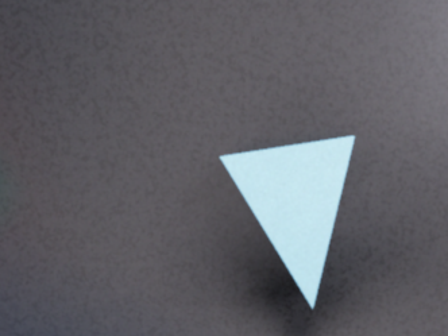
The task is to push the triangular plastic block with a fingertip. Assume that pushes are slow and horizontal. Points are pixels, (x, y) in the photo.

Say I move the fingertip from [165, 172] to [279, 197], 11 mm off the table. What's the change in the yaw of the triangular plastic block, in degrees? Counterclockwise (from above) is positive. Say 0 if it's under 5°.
-31
